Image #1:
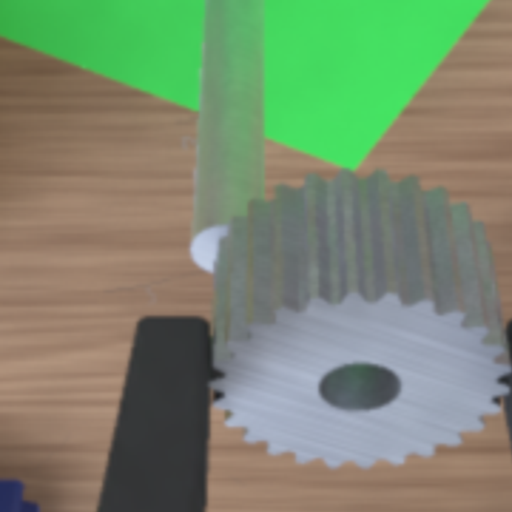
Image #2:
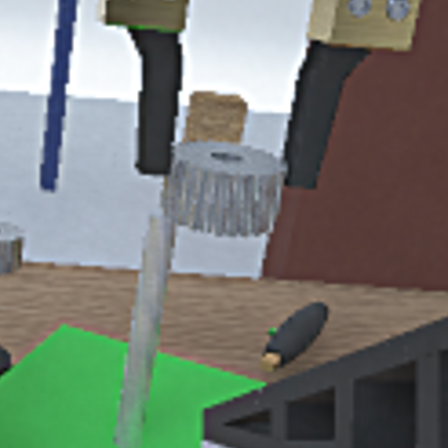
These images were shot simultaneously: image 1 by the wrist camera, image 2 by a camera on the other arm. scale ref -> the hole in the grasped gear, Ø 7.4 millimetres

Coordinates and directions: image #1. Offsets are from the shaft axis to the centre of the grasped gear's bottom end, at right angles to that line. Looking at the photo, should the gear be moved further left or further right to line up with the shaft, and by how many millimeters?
Further left, 12 mm
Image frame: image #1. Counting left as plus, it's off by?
-12 mm
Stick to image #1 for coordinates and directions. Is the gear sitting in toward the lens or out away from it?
out
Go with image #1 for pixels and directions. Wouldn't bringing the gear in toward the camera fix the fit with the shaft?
Yes
